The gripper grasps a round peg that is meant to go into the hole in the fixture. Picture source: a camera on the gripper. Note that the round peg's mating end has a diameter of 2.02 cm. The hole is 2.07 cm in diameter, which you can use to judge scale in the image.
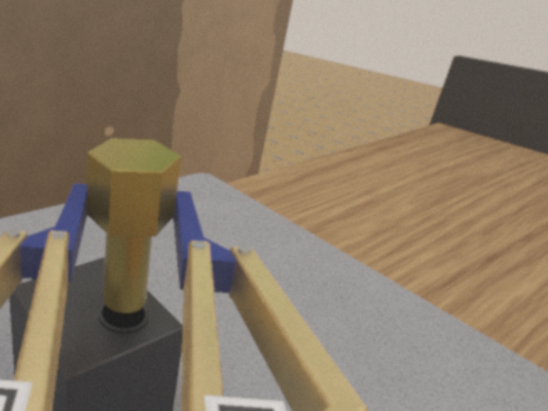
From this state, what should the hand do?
It's lined up and straight, so guide it straight in.
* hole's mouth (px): x=123, y=312
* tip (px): x=124, y=297
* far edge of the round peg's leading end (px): x=125, y=284
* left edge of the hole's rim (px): x=101, y=311
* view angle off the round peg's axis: 50.4°
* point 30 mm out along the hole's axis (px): x=127, y=260
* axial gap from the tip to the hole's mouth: 9.1 mm
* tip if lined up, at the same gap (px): x=124, y=297
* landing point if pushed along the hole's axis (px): x=123, y=312
